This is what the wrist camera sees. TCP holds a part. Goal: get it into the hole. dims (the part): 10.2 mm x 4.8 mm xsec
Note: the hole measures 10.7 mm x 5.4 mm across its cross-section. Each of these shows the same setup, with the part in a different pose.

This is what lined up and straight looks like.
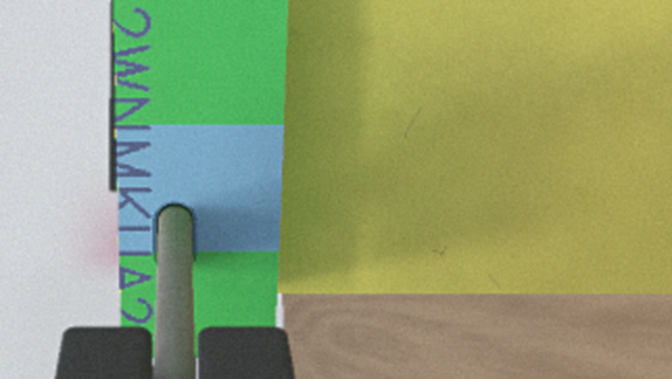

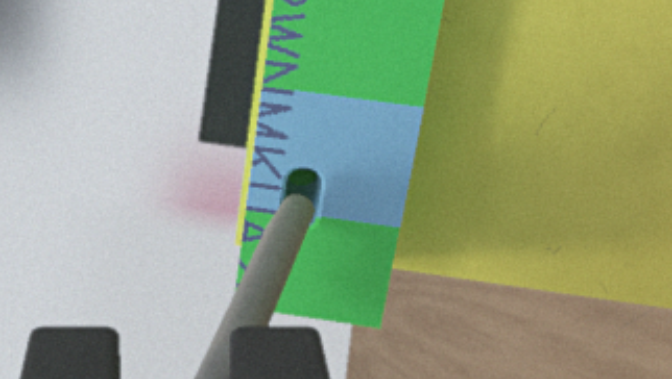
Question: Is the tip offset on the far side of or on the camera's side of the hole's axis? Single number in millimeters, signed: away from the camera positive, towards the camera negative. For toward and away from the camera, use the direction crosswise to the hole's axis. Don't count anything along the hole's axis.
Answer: -2
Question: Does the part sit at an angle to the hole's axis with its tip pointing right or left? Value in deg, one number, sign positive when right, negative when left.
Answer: 11
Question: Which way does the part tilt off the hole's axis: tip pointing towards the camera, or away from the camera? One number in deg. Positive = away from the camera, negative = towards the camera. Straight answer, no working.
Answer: -3
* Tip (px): (289, 222)

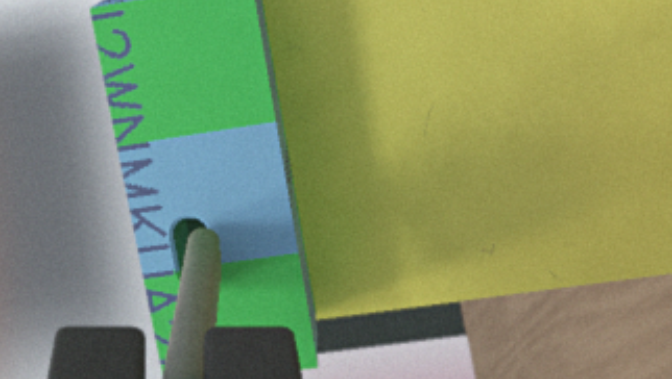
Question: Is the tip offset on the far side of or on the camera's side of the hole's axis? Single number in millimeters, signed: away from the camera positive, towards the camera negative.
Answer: 0
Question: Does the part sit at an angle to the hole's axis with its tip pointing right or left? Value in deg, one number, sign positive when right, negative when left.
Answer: -2
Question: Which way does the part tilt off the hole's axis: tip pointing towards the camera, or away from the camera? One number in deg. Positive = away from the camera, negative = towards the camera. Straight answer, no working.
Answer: -3
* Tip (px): (204, 259)

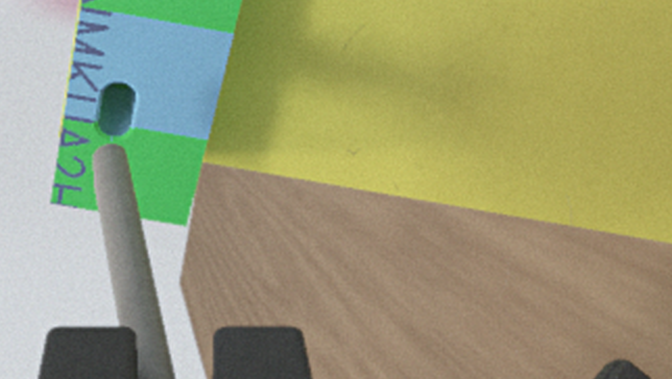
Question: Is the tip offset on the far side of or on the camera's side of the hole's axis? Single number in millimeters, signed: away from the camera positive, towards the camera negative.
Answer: -5
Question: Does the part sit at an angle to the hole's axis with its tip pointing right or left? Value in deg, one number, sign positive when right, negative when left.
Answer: -13
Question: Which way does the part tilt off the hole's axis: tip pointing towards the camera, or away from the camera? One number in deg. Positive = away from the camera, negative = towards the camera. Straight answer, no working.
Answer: -3
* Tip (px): (110, 171)

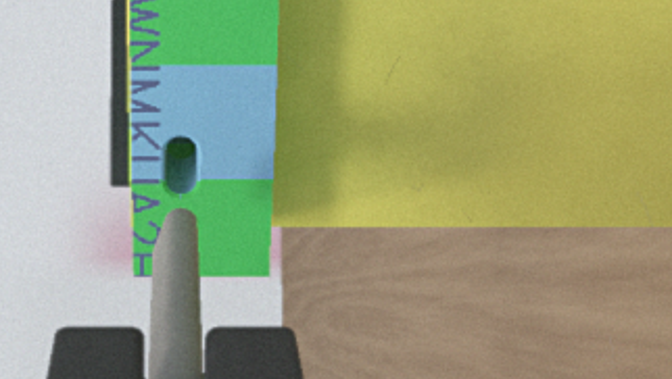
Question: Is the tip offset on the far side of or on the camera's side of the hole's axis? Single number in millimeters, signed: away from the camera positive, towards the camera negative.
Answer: 1
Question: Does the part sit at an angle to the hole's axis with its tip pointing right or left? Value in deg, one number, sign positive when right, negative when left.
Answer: 0
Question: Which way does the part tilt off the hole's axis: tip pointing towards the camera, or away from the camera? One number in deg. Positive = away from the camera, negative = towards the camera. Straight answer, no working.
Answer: 0
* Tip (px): (174, 237)

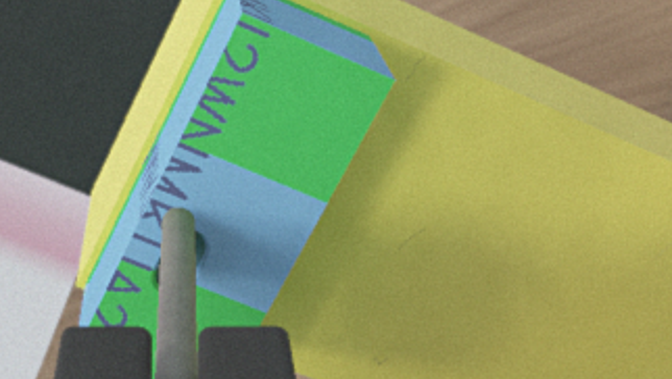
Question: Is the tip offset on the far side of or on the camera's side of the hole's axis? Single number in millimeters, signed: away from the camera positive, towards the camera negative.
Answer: -4
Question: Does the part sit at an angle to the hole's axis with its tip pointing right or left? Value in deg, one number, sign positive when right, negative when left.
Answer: 1
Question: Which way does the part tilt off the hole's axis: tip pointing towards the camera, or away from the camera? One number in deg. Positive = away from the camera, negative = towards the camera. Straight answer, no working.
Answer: 0
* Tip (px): (178, 238)

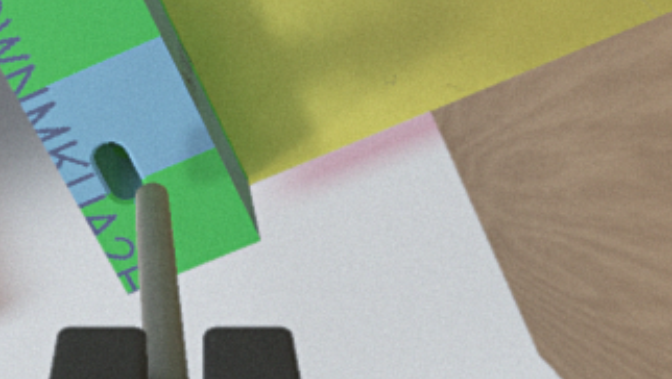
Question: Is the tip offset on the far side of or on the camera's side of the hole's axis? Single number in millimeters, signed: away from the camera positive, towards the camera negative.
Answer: 0
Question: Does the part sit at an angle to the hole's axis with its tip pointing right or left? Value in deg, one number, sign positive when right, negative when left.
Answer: -2
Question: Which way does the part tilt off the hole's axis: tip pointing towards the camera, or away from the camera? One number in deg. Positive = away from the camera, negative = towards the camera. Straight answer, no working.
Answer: -3
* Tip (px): (152, 212)
